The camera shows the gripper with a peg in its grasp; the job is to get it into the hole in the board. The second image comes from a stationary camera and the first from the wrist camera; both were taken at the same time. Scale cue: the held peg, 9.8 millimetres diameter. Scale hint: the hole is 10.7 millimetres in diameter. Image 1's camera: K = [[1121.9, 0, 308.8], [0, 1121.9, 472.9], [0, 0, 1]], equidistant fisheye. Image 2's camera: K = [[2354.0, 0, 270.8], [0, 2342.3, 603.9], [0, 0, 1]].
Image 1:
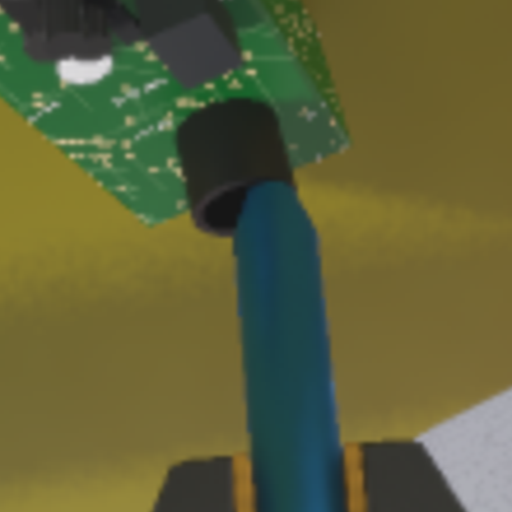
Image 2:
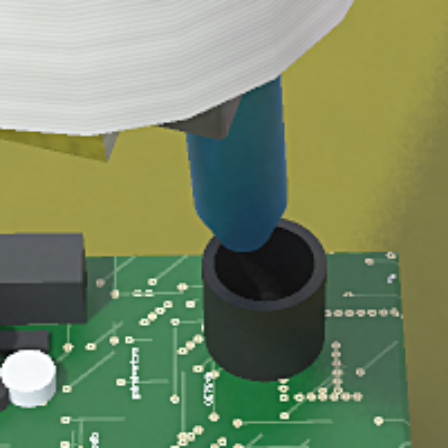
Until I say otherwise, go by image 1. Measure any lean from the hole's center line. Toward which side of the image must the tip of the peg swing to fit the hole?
Left
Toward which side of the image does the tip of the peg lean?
Right
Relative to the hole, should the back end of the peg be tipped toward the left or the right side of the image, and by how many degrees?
Toward the right side, 8 degrees
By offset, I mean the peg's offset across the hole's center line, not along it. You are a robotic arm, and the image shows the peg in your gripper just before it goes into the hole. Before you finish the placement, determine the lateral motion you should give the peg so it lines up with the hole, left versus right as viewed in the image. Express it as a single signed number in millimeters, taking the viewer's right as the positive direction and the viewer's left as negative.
-3.3 mm
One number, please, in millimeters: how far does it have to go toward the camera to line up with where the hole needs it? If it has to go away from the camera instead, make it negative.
-3.0 mm
